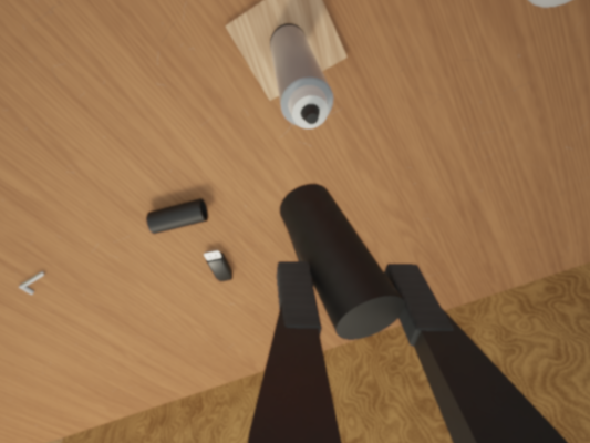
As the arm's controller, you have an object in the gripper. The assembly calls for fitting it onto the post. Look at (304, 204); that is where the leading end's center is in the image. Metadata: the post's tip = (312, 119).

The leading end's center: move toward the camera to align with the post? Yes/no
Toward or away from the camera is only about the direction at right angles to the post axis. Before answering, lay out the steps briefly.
Leading end at (304, 204), post at (312, 119)
Gap along the axis ≈ 22.0 mm
Pushed straight on, it lands at (297, 170)
Its miss has a component of 45.7 px away from the camera
Scale that way ≈ 2.17 px/mm
Offset = 45.7 / 2.17 = 21.1 mm
=> Yes
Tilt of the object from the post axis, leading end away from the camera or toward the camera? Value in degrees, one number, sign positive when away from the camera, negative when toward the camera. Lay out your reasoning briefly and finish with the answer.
If it were straight, the object would be seen about 40° from end-on
It's seen about 47° from end-on
Its tail end leans 47 - 40 = 7° away from the camera, so its leading end points toward the camera
=> -7
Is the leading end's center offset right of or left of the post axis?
Left
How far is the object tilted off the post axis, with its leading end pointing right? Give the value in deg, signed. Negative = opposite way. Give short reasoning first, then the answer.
Leading end at (304, 204)
30 mm back along its center line: (341, 268)
If it were straight, that would be at (317, 268)
The difference has a component of 23.4 px right
At about 3.41 px/mm, that's 23.4 / 3.41 = 6.9 mm
Its tail end leans asin(6.9 / 30) = 13° that way, so its leading end points left
=> -13
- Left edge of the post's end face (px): (306, 120)
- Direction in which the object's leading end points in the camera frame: [-0.24, -0.61, 0.76]
